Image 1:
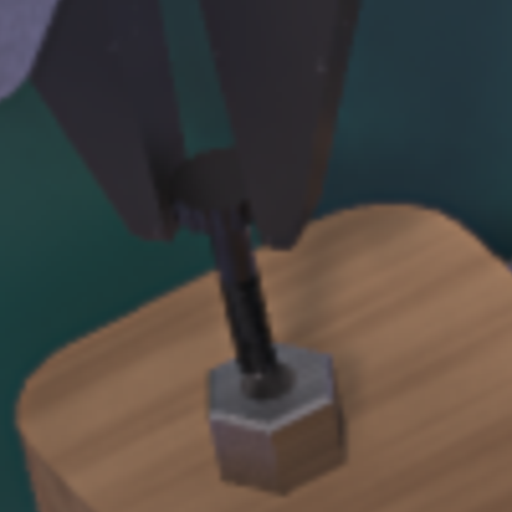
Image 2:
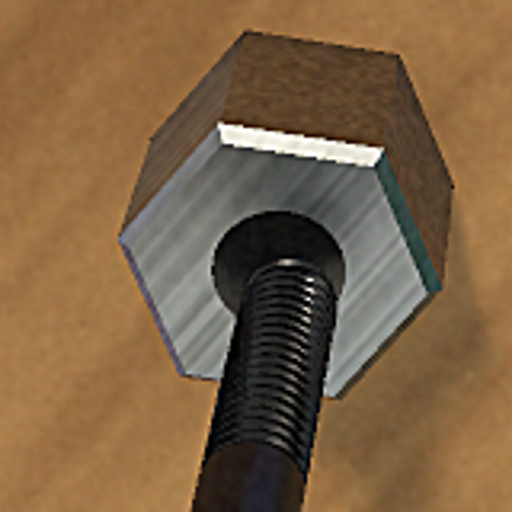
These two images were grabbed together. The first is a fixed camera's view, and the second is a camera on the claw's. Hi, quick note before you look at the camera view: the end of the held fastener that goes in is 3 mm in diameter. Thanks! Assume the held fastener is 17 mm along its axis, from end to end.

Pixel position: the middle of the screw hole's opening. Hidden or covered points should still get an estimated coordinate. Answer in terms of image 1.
x=268, y=381
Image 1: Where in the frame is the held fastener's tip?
x=258, y=364
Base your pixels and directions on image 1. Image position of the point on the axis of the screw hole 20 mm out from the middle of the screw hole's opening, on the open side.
x=221, y=162
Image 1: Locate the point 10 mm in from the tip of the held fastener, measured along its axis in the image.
x=234, y=256
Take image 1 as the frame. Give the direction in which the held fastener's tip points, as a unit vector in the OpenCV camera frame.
[0.13, 0.81, 0.57]
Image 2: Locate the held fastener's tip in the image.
x=290, y=300
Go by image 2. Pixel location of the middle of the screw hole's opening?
x=278, y=271
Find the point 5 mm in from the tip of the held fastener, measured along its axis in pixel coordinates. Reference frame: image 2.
x=268, y=402
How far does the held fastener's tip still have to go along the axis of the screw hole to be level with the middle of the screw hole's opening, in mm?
1.5 mm
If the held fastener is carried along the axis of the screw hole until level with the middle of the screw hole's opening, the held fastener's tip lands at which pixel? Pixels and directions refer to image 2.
x=296, y=271
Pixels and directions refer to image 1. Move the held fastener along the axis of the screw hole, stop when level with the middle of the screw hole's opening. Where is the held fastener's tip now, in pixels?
x=261, y=381
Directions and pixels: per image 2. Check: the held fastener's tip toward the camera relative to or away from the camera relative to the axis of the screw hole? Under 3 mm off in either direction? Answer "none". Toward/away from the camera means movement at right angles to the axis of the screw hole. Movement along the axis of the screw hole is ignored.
none
